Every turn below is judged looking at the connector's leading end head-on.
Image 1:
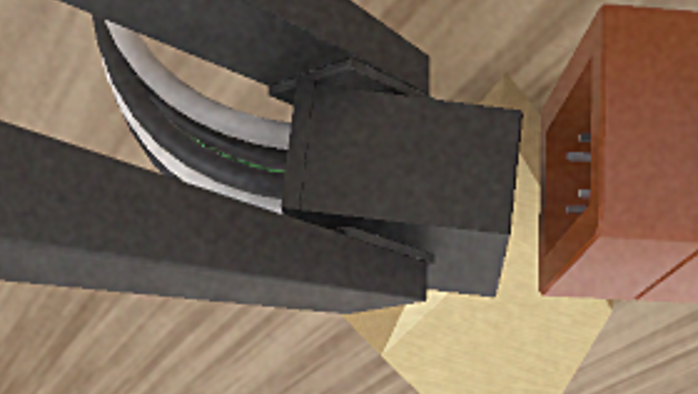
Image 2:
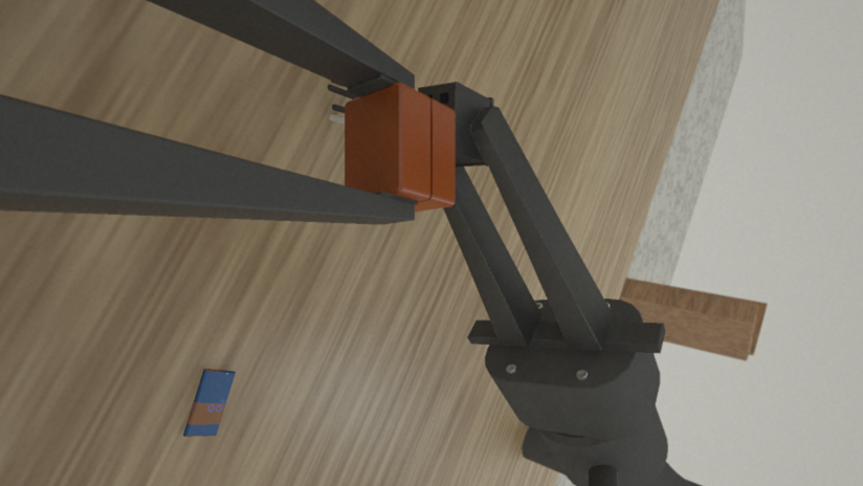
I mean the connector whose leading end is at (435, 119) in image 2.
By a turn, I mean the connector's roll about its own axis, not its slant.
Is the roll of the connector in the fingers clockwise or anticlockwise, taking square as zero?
Clockwise
